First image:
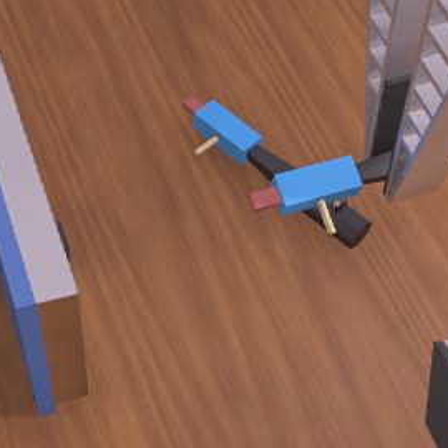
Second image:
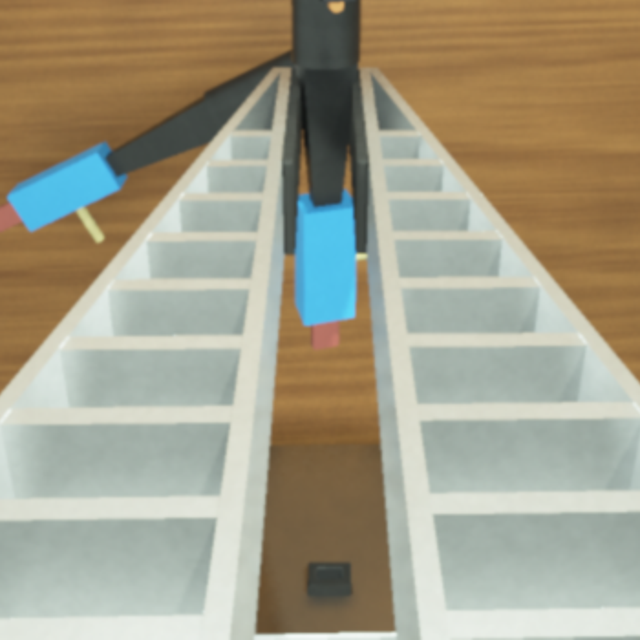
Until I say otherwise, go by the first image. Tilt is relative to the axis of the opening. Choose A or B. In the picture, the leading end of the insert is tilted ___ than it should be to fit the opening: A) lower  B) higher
A
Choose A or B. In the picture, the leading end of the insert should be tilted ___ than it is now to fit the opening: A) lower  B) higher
B
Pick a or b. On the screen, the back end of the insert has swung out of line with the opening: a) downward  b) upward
b
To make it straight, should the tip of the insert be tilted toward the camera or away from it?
The tip should be tilted 3° toward the camera.
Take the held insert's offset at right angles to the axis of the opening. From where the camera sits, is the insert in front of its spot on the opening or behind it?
behind
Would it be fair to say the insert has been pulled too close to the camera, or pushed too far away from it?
pushed
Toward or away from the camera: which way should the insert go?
Toward the camera
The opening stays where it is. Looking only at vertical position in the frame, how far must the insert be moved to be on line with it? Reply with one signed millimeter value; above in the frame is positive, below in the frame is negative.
+1.0 mm
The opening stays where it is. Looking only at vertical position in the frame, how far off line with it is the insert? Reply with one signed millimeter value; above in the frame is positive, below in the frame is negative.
-1.0 mm
